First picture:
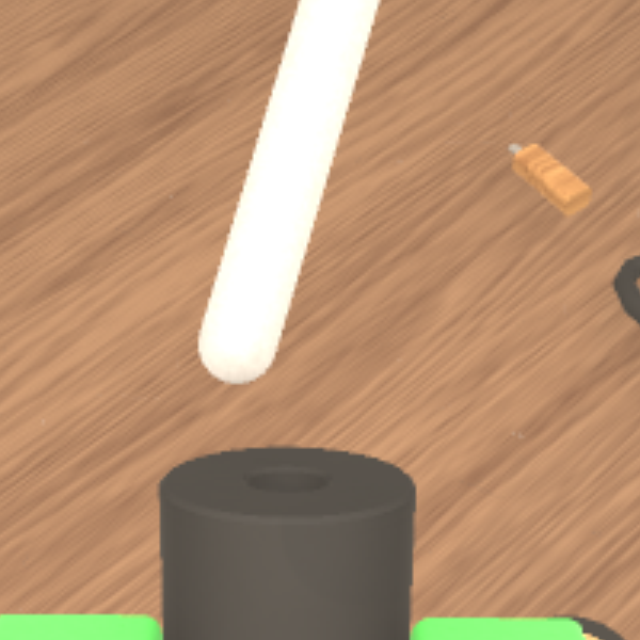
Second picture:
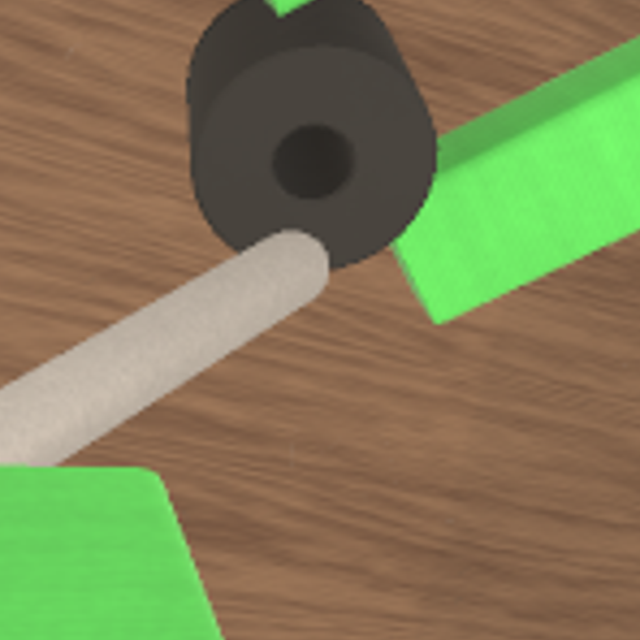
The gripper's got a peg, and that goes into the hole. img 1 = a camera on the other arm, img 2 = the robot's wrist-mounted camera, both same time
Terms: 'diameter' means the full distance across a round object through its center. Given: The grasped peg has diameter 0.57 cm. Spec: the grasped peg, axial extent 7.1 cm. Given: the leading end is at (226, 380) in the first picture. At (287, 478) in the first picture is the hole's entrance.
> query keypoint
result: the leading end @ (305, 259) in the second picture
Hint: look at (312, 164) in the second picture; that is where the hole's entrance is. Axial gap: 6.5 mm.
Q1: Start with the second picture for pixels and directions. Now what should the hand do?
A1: Swing the peg's rear end 27.0 deg right and 11.3 deg away from the camera, pivoting on its leading end. Move the peg 2.1 mm right and 5.1 mm towards the camera. Then push it straight in.
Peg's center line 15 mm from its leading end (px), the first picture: (283, 189)
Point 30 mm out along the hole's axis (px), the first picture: (291, 31)
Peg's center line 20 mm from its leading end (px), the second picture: (178, 336)
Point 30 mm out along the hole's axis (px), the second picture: (350, 310)
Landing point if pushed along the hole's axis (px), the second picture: (299, 230)
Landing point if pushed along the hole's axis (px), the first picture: (227, 466)
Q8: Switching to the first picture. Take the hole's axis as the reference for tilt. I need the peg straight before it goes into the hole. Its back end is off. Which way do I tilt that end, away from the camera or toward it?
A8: Toward the camera.
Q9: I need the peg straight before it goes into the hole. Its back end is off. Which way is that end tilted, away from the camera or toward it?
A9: Away from the camera.
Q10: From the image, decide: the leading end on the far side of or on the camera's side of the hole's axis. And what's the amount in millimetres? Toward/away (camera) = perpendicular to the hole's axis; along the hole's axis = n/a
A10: 3.3 mm to the far side
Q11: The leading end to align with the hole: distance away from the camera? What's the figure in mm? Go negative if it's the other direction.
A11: -3.3
